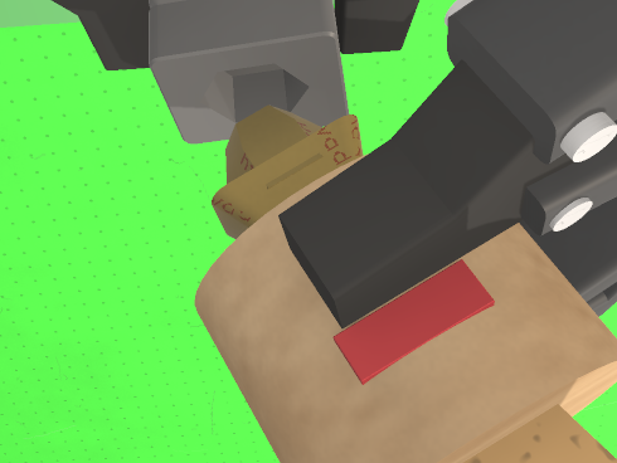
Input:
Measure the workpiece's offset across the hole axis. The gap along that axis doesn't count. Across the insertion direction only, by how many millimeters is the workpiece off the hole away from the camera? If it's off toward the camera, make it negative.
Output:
-5 mm

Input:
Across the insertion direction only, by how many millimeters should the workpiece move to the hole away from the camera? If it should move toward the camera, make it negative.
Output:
+5 mm

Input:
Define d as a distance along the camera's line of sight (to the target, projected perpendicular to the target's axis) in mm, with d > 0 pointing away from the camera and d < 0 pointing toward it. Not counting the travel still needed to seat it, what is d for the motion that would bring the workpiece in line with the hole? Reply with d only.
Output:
5

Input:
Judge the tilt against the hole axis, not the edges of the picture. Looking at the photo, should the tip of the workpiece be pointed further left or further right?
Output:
It should be pointed further right.

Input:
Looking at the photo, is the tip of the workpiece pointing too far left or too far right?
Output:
It's pointing too far left.

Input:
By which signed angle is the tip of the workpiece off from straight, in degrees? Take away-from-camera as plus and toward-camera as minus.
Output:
+2.0°
